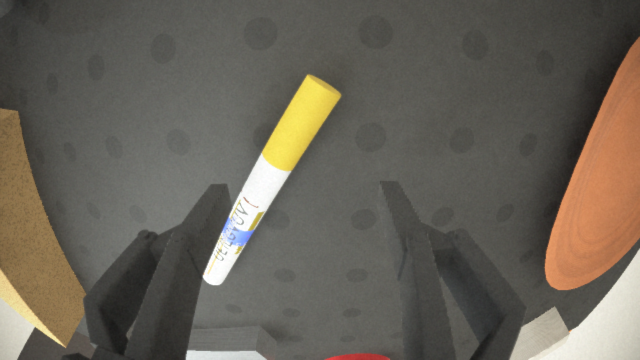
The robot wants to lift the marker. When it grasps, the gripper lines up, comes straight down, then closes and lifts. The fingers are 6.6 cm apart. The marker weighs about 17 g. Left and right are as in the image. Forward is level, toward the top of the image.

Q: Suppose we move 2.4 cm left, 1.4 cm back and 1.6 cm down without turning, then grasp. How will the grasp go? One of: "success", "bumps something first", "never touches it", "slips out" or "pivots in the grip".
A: success
